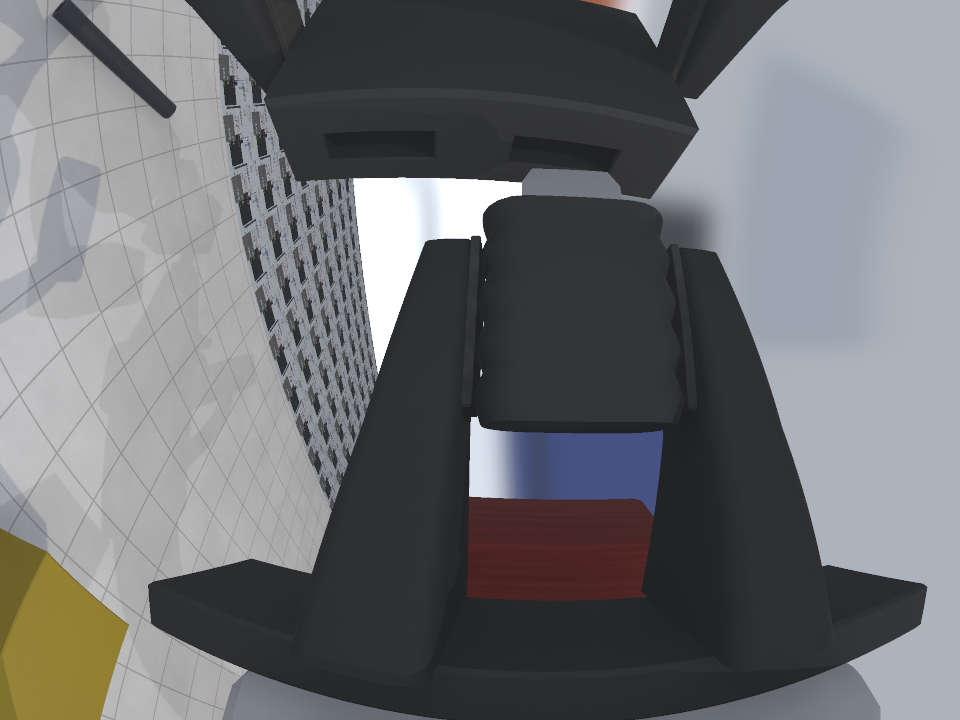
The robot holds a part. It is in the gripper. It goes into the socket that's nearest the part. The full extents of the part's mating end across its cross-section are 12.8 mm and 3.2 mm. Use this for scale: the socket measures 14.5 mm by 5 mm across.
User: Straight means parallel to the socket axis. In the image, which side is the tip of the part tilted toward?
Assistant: Right

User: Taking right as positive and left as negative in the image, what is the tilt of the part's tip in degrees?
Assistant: 3°

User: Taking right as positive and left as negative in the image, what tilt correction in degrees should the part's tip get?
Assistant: -3°

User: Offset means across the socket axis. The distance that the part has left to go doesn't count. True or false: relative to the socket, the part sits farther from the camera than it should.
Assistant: True

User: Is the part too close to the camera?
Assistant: No.

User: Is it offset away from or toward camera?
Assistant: Away

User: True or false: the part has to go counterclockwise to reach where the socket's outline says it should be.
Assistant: False.

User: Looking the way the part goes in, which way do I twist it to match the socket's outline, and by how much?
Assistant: Clockwise, 10°
